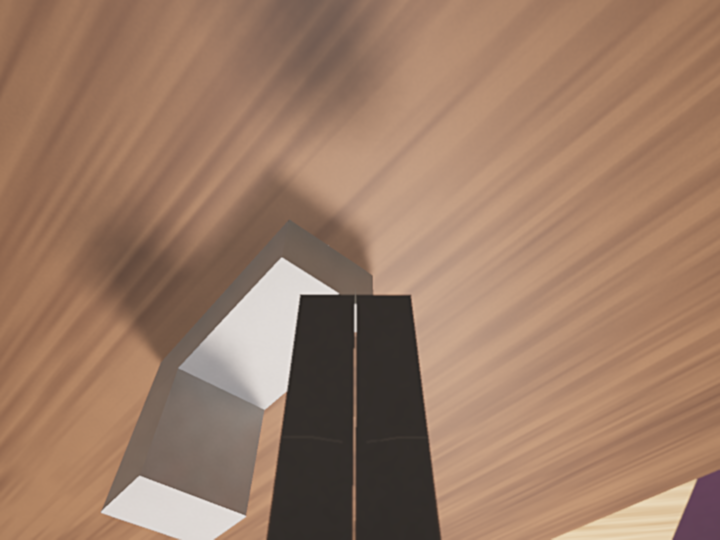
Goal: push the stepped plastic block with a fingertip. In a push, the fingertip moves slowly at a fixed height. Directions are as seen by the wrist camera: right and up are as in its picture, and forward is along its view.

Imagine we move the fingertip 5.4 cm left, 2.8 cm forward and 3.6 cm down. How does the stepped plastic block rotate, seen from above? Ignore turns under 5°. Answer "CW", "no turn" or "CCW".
CCW

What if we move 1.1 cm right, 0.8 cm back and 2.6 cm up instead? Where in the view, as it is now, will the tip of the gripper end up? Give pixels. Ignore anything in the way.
(411, 188)

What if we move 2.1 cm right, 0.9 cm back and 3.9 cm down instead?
(465, 524)

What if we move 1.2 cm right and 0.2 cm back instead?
(412, 320)

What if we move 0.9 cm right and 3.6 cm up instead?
(400, 146)
